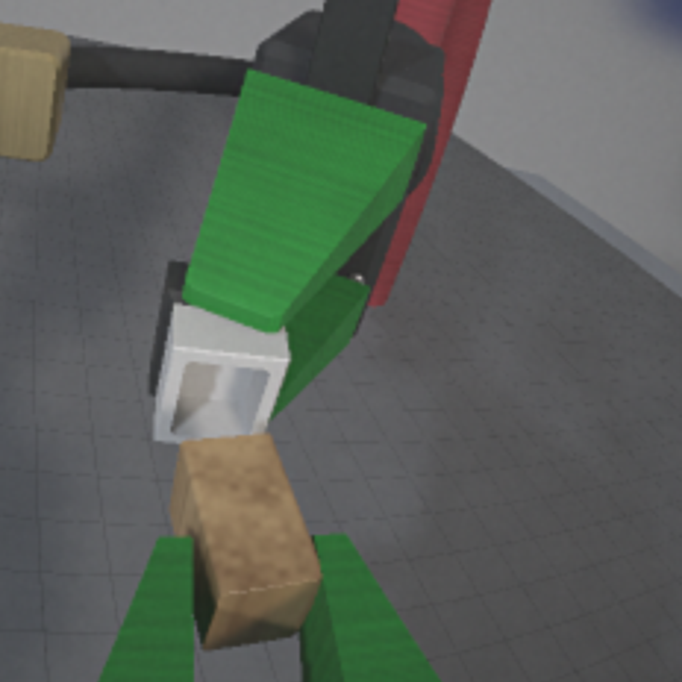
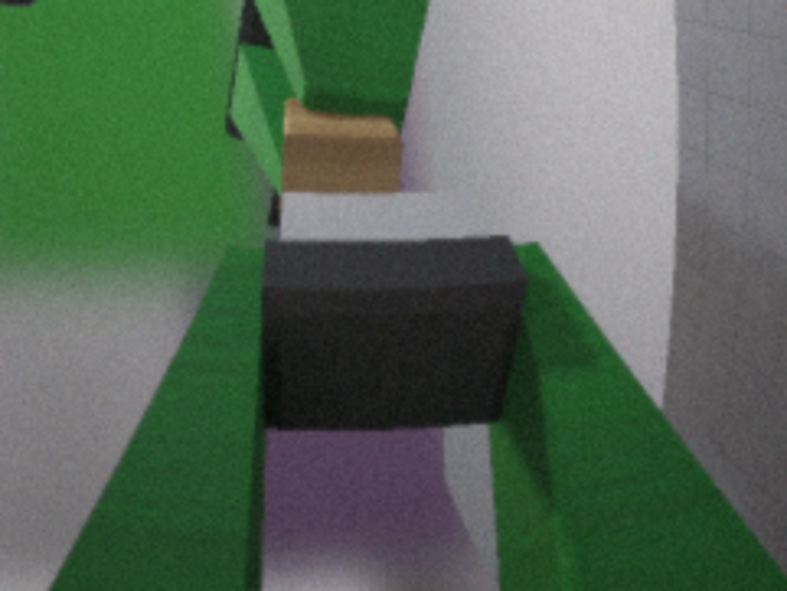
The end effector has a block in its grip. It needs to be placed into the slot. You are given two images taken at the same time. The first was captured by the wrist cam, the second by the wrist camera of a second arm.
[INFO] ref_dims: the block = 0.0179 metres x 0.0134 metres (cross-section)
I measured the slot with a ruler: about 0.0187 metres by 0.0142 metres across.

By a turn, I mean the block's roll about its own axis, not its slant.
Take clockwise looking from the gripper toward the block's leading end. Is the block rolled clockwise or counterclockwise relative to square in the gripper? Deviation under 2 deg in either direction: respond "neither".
Clockwise
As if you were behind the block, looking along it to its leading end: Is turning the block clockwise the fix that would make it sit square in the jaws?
No
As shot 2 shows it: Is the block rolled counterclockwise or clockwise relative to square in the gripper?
Counterclockwise
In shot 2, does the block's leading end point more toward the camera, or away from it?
Toward
